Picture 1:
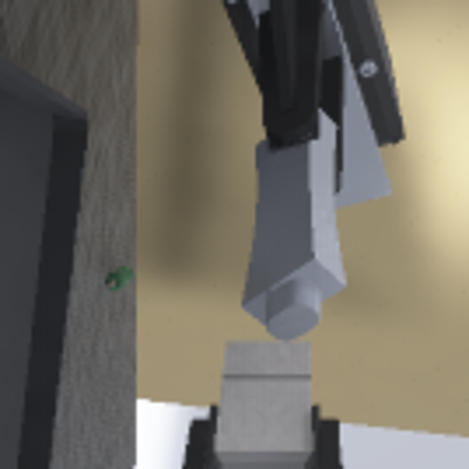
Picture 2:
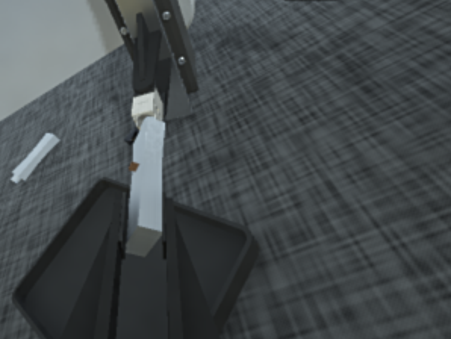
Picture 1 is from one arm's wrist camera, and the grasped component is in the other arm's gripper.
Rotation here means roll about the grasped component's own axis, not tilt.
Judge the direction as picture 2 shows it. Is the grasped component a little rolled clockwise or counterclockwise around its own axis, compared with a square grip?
Clockwise
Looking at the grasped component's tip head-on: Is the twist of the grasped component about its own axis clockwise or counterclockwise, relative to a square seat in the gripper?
Counterclockwise
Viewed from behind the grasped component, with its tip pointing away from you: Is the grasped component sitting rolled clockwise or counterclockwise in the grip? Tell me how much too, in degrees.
22.4° clockwise
